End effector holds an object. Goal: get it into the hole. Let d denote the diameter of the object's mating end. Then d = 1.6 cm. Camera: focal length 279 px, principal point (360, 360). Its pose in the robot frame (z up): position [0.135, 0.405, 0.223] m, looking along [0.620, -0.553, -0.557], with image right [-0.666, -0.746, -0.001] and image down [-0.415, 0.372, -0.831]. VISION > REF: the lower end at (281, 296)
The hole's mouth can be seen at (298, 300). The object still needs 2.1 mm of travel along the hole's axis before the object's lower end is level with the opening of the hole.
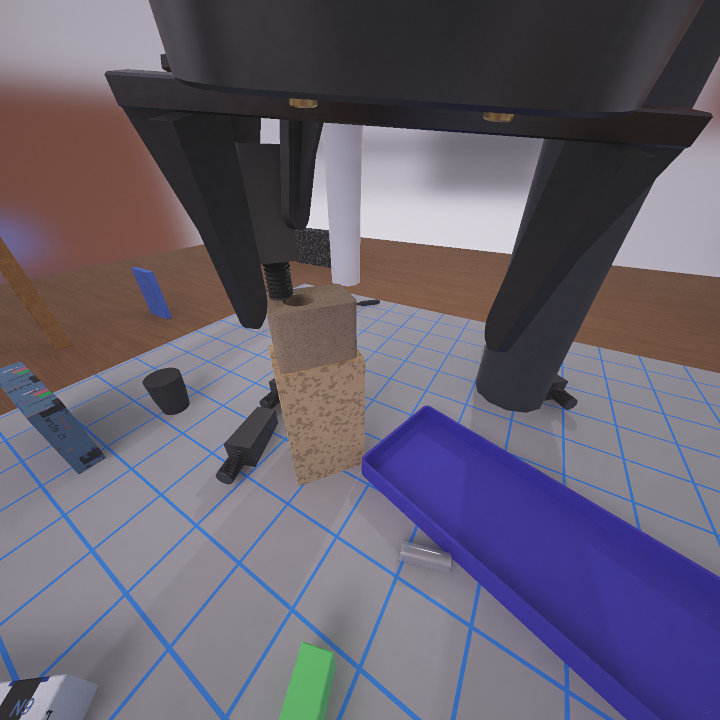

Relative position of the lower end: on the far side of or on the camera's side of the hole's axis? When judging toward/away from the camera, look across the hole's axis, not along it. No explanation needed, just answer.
far side
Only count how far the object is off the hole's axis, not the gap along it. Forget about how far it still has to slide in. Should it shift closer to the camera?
Yes
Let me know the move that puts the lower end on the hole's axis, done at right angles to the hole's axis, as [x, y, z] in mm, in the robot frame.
[-8.0, -7.4, 0.0]
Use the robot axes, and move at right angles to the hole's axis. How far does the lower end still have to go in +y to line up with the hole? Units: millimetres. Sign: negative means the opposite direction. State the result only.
-7.4
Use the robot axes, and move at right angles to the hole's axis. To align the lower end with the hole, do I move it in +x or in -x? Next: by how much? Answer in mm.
-x, 8.0 mm
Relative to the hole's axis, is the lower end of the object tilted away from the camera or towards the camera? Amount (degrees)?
0.0°
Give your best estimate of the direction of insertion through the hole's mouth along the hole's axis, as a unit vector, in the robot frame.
[0.00, 0.00, -1.00]
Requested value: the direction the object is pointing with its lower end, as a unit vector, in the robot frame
[0.00, 0.00, -1.00]
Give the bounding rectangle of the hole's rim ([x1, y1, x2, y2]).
[284, 295, 312, 305]
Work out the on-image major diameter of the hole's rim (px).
28 px
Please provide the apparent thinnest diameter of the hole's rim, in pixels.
10 px
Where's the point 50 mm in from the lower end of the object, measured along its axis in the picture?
(266, 204)
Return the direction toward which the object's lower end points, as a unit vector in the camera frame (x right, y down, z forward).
[0.00, 0.83, 0.56]
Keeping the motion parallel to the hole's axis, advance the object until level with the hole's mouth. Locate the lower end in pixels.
(281, 299)
